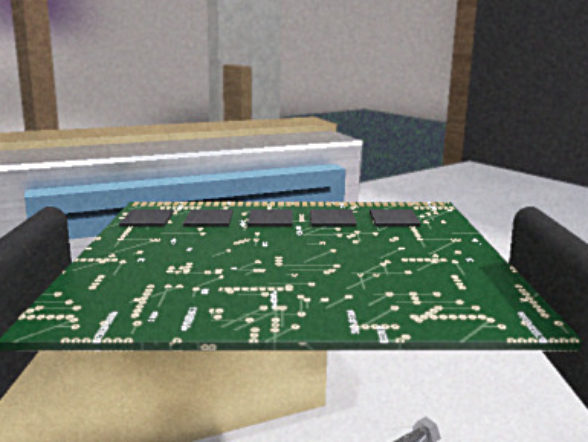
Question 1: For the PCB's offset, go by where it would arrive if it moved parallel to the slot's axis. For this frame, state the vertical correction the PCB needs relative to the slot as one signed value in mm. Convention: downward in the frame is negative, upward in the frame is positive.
-5.2 mm
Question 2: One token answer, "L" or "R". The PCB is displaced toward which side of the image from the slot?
R
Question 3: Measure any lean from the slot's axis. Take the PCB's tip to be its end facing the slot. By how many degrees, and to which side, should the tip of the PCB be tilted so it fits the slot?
23° to the left
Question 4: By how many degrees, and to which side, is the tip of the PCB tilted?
23° to the right
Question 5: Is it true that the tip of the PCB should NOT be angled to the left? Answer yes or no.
no
